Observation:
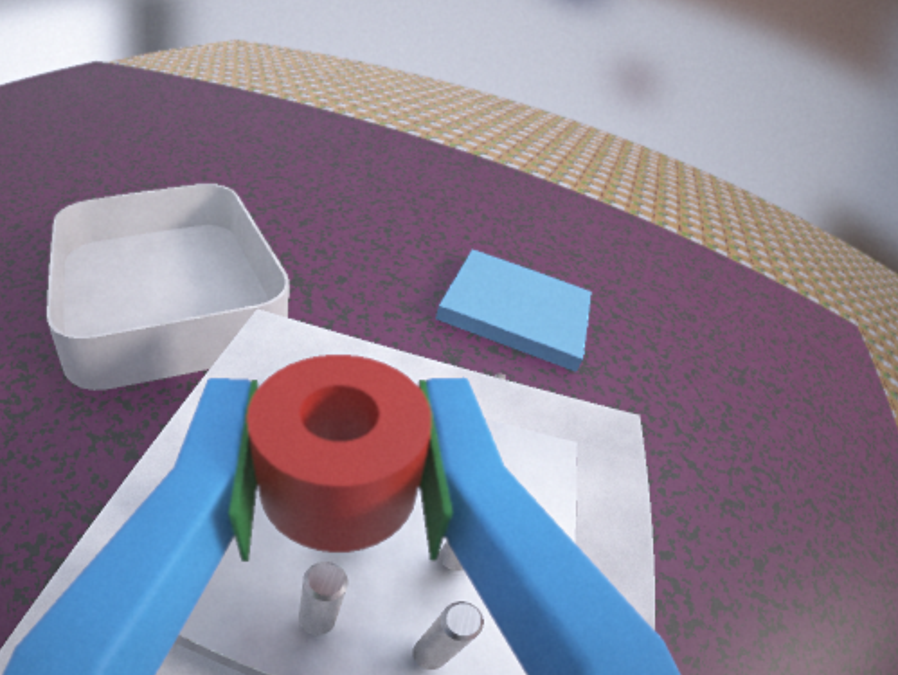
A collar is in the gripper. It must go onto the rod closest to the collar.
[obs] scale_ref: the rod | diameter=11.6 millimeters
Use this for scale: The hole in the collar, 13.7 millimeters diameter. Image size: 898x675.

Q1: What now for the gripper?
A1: Tilt the collar's upper end 5° right and 2° closer to the camera, pivoting on its leading end. Move the collar 1.5 mm right and 3.7 mm closer to the camera. Then guide it straight on.
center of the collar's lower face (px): (338, 485)
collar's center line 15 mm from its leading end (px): (339, 436)
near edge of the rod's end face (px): (322, 594)
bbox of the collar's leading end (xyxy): [259, 428, 416, 553]
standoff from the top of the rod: 40.2 mm
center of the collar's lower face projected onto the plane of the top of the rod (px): (322, 565)
